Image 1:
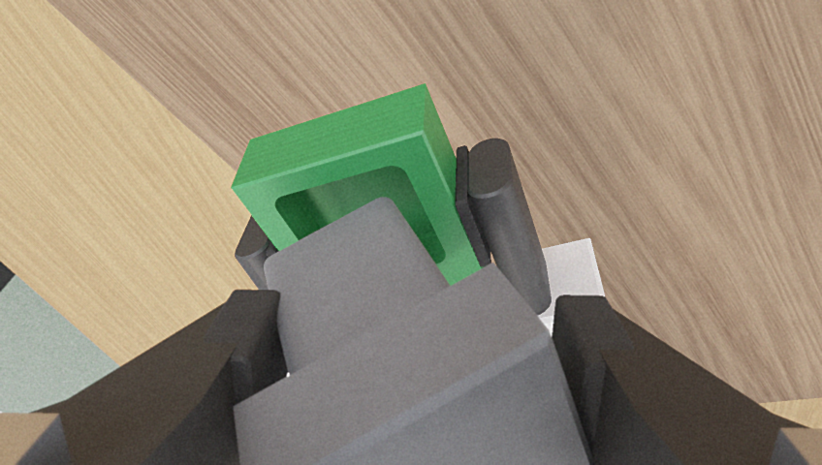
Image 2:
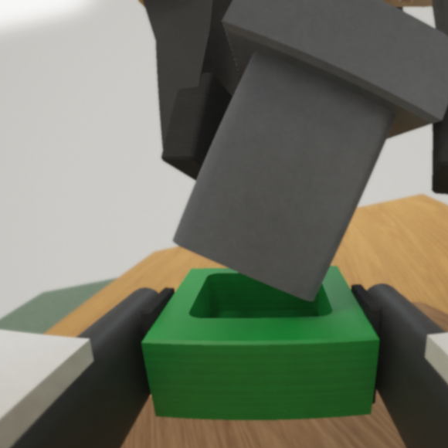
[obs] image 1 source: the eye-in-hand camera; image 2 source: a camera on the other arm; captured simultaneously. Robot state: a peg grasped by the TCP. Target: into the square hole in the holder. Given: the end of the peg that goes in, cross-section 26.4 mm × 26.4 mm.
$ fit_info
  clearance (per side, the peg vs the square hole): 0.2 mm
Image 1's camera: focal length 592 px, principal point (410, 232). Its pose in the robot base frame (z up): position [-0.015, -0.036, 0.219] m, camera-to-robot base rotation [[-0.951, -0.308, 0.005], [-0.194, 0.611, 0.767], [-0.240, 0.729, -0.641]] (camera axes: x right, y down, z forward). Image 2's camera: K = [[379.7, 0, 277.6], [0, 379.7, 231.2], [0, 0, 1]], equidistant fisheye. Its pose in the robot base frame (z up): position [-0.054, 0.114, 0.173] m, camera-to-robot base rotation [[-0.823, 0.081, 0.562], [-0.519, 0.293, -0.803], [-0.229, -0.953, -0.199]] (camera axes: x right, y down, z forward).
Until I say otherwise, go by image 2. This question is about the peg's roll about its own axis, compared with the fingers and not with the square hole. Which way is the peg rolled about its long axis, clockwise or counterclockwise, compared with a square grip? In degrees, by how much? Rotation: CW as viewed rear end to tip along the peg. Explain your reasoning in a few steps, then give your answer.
Across its tip, its midline runs from (186, 230) to (308, 283)
Square in the fingers, that would run from (196, 229) to (305, 288)
So it's rolled about 22° counterclockwise
Final answer: 22° counterclockwise
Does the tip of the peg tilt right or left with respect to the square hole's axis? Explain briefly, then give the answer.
Tip at (247, 257)
50 mm back along its center line: (347, 32)
If it were straight, that would be at (242, 5)
The difference has a component of 105.8 px right
At about 5.04 px/mm, that's 105.8 / 5.04 = 21.0 mm
Its rear end leans asin(21.0 / 50) = 25° that way, so its tip points left
Final answer: Left
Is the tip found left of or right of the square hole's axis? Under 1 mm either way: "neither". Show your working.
Tip at (247, 257), square hole at (261, 291)
Gap along the axis ≈ 8.5 mm
Pushed straight in, it lands at (249, 297)
Its miss has a component of 12.8 px left
Scale that way ≈ 4.81 px/mm
Offset = 12.8 / 4.81 = 2.7 mm
Final answer: Left
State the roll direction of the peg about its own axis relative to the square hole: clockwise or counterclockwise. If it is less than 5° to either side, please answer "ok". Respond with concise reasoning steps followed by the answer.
Across its tip, its midline runs from (186, 230) to (308, 283)
Matched to the square hole, that would run from (186, 231) to (308, 282)
So it's rolled about 1° clockwise
Final answer: ok
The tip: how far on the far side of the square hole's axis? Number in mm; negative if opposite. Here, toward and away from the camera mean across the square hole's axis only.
-3.2
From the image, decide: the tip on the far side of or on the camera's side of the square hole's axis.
Camera's side
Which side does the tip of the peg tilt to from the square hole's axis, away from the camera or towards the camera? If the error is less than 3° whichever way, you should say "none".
none
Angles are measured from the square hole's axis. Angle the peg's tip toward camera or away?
away
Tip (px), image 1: (354, 277)
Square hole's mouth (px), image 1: (363, 231)
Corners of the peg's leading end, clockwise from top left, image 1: (258, 262), (388, 192), (436, 289), (323, 352)
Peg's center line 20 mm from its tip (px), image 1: (384, 344)
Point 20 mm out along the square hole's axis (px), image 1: (351, 311)
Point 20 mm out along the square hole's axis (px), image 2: (259, 197)
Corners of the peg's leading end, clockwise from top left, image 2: (168, 241), (199, 223), (303, 268), (315, 304)
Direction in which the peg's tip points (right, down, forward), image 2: [-0.40, 0.91, 0.12]
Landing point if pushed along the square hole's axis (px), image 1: (358, 245)
